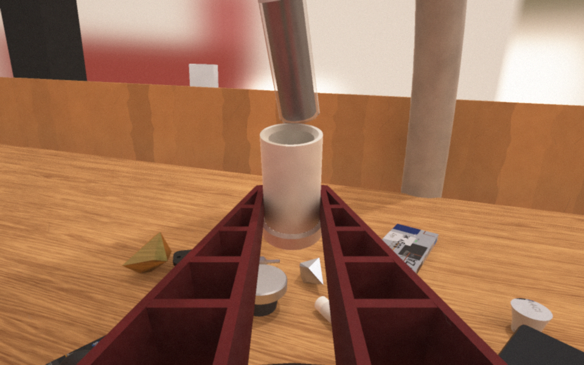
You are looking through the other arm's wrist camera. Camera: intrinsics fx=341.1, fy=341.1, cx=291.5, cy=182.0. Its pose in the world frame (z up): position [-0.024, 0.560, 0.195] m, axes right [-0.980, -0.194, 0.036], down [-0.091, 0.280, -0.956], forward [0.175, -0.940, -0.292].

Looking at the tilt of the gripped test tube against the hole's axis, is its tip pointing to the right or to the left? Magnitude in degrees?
right, 8.5°
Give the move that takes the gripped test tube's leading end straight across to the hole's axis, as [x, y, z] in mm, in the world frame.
[1.7, 9.1, -2.0]
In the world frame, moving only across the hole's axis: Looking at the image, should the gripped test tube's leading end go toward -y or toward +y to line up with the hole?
+y
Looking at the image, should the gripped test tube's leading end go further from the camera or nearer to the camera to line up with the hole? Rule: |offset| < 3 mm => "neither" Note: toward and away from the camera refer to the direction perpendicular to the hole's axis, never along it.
nearer
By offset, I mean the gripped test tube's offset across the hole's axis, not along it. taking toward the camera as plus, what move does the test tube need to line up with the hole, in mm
+8.8 mm
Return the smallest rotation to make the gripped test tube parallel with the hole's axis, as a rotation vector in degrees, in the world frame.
[3, -8, 2]
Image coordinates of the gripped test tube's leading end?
[299, 117]
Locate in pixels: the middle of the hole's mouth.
[291, 133]
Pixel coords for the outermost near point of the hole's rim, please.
[291, 142]
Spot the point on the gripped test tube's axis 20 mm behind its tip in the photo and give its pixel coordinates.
[292, 67]
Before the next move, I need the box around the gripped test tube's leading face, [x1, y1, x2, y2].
[281, 110, 317, 124]
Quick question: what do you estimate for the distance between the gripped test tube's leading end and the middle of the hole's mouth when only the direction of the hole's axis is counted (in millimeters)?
3.8 mm
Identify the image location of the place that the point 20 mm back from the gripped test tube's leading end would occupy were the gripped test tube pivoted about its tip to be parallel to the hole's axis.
[300, 66]
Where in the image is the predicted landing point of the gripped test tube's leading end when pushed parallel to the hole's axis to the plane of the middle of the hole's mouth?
[299, 125]
